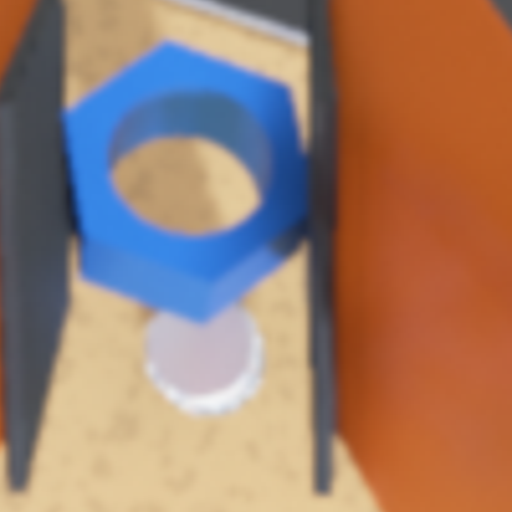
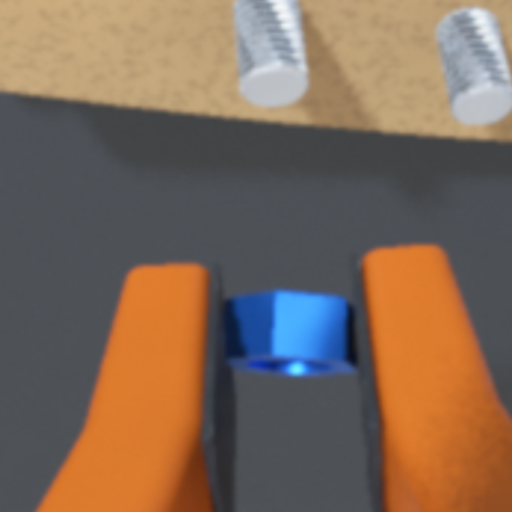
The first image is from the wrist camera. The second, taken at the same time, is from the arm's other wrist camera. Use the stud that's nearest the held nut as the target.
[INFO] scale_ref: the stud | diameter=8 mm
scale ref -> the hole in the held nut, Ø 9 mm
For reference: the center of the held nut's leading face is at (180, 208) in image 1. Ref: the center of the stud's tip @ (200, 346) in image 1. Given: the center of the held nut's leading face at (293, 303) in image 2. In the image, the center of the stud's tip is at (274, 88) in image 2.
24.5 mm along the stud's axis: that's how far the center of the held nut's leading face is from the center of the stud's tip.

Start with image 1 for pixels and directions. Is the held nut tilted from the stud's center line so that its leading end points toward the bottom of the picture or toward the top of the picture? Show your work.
Leading end at (180, 208)
10 mm back along its center line: (194, 133)
If it were straight, that would be at (168, 178)
The difference has a component of 46.3 px toward the top of the picture
At about 18.55 px/mm, that's 46.3 / 18.55 = 2.5 mm
Its back end leans asin(2.5 / 10) = 14° that way, so its leading end points toward the bottom of the picture
Answer: down

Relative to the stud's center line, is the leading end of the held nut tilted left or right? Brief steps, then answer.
Leading end at (180, 208)
10 mm back along its center line: (194, 133)
If it were straight, that would be at (168, 178)
The difference has a component of 25.9 px right
At about 18.8 px/mm, that's 25.9 / 18.8 = 1.4 mm
Its back end leans asin(1.4 / 10) = 8° that way, so its leading end points left
Answer: left

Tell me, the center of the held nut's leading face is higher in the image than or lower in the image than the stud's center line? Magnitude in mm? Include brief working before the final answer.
Leading end at (180, 208), stud at (200, 346)
Gap along the axis ≈ 24.5 mm
Pushed straight on, it lands at (203, 263)
Its miss has a component of 82.5 px toward the top of the picture
Scale that way ≈ 14.7 px/mm
Offset = 82.5 / 14.7 = 5.6 mm
Answer: higher, 5.6 mm
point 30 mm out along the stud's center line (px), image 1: (169, 294)
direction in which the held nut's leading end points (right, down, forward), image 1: [-0.11, 0.41, 0.91]
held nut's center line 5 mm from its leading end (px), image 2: (290, 349)
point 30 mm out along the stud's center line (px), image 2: (296, 327)
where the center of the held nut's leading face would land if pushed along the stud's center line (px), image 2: (275, 116)

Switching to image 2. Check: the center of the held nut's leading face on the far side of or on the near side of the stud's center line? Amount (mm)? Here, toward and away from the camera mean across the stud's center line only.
far side, 5.6 mm
